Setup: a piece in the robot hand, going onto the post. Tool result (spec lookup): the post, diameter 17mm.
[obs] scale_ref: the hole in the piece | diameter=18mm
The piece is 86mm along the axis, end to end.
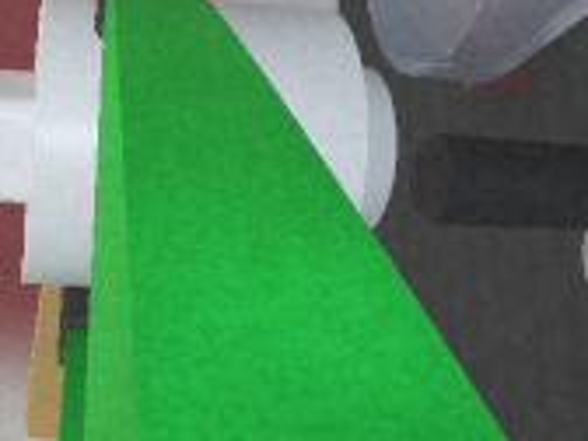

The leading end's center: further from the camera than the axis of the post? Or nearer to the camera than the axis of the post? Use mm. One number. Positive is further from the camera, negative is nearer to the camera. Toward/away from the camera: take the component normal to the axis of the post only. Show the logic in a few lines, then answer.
Leading end at (363, 151), post at (422, 178)
Gap along the axis ≈ 18.0 mm
Pushed straight on, it lands at (466, 159)
Its miss has a component of 41.9 px nearer to the camera
Scale that way ≈ 2.16 px/mm
Offset = 41.9 / 2.16 = 19.4 mm
=> -19.4
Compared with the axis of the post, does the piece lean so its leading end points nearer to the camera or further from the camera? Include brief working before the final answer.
If it were straight, the piece would be seen about 73° from end-on
It's seen about 68° from end-on
Its back end leans 73 - 68 = 5° nearer to the camera, so its leading end points further from the camera
=> further
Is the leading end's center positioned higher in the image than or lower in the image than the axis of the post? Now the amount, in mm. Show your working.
Leading end at (363, 151), post at (422, 178)
Gap along the axis ≈ 18.0 mm
Pushed straight on, it lands at (466, 159)
Its miss has a component of 21.4 px toward the top of the picture
Scale that way ≈ 5.75 px/mm
Offset = 21.4 / 5.75 = 3.7 mm
=> 3.7 mm higher
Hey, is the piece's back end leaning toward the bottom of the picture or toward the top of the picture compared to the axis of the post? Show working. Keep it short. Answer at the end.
Leading end at (363, 151)
50 mm back along its center line: (45, 134)
If it were straight, that would be at (47, 117)
The difference has a component of 17.2 px toward the bottom of the picture
At about 6.6 px/mm, that's 17.2 / 6.6 = 2.6 mm
Its back end leans asin(2.6 / 50) = 3° that way, so its leading end points toward the top of the picture
=> down
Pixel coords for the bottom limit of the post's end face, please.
(418, 213)
